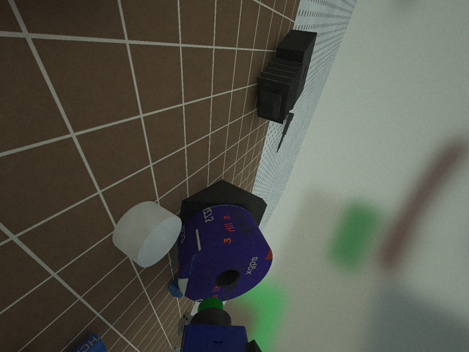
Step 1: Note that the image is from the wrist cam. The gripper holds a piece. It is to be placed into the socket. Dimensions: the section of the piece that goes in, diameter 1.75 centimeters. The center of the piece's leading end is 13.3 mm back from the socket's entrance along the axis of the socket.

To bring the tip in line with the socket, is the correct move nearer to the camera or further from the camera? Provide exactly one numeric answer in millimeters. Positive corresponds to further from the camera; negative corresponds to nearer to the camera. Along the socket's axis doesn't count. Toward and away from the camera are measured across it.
-3.3
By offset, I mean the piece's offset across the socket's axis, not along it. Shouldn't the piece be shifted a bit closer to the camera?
Yes
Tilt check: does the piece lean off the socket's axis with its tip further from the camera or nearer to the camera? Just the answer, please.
further
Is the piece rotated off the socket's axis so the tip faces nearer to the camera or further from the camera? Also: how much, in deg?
17 deg further
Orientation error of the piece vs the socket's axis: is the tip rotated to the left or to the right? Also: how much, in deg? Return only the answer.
7 deg right
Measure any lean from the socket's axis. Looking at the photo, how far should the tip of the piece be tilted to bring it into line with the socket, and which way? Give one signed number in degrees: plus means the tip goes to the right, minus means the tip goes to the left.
-7°
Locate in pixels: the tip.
(210, 307)
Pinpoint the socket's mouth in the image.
(227, 278)
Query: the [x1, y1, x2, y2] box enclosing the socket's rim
[215, 270, 238, 286]
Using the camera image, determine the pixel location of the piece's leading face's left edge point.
(198, 310)
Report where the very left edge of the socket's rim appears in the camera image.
(215, 282)
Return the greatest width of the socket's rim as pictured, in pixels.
24
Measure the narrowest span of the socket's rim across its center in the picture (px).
14
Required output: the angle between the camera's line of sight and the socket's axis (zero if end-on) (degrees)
59
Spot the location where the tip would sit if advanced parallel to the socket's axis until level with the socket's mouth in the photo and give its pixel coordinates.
(207, 288)
